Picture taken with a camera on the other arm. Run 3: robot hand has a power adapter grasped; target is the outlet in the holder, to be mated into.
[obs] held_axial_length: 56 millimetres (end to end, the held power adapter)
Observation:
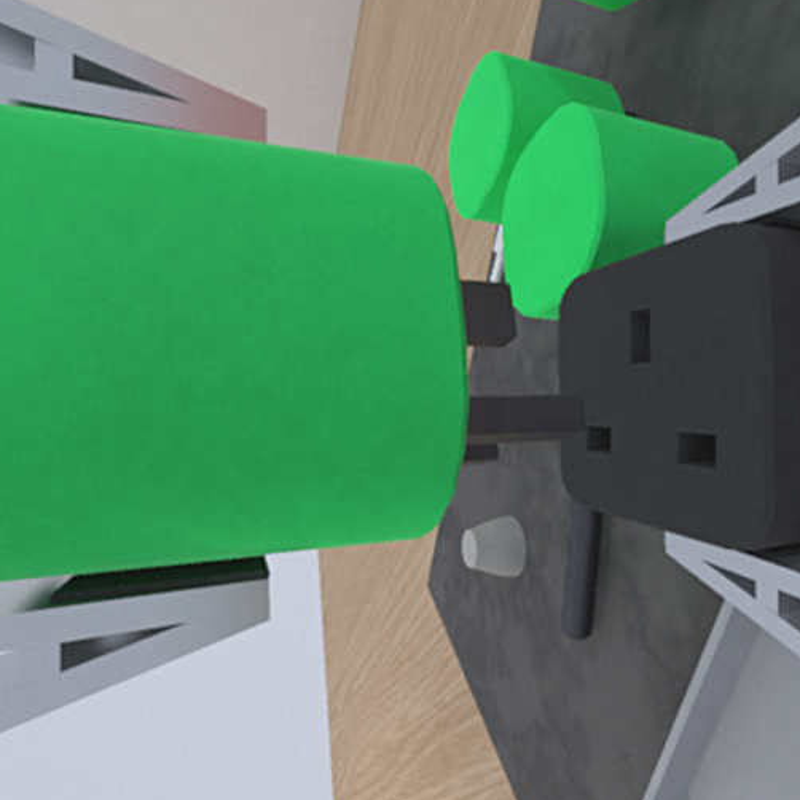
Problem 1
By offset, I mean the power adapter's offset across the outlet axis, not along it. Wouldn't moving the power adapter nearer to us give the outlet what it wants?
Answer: No
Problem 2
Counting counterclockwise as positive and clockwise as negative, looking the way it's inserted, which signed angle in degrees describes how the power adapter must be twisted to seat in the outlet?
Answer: -13°
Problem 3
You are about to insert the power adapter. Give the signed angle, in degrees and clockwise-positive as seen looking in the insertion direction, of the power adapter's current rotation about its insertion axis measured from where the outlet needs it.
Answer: -13°
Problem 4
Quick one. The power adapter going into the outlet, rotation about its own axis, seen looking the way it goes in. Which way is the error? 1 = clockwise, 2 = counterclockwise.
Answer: 2
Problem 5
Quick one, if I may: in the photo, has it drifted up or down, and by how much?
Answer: Up, 2.3 mm
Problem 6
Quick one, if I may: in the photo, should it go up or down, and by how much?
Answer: Down, 2.3 mm
